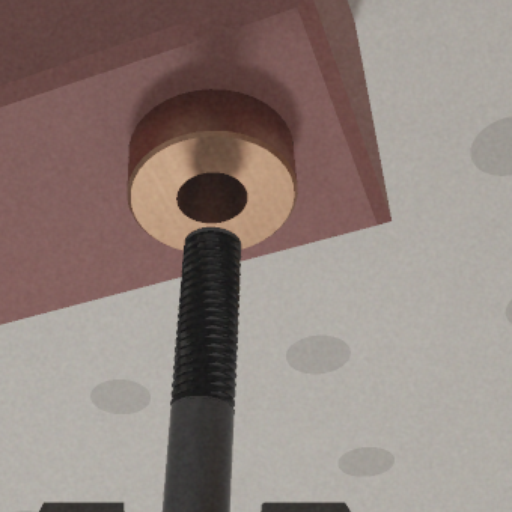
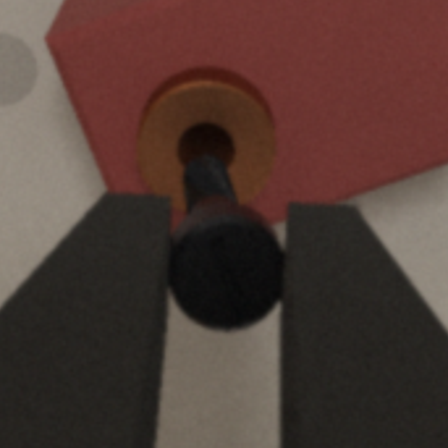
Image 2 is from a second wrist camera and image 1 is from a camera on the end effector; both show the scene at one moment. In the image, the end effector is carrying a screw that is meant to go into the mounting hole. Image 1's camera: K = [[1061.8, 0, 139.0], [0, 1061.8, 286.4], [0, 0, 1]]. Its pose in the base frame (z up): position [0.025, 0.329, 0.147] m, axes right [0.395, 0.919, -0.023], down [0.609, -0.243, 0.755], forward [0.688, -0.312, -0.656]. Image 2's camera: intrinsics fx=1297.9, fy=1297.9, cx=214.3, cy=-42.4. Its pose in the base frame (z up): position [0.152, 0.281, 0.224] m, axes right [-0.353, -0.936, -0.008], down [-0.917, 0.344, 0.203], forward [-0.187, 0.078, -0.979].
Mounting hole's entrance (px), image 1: (212, 198)
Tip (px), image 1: (212, 243)
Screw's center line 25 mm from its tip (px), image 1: (198, 473)
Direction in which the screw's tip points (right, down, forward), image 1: [0.09, -0.83, 0.55]
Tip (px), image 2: (205, 178)
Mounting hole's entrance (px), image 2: (205, 150)
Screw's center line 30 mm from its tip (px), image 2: (223, 252)
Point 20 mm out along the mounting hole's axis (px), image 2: (203, 211)
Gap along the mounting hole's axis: 7 mm
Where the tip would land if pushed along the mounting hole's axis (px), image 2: (206, 157)
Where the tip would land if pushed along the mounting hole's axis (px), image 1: (211, 191)

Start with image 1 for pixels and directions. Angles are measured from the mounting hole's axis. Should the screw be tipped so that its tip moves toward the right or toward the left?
Its tip should move toward the left.

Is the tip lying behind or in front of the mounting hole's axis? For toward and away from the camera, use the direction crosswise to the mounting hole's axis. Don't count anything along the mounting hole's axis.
In front

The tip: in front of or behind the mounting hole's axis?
In front

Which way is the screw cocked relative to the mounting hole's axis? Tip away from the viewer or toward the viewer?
Toward

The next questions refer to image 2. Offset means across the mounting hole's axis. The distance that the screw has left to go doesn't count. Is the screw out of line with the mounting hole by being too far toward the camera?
No
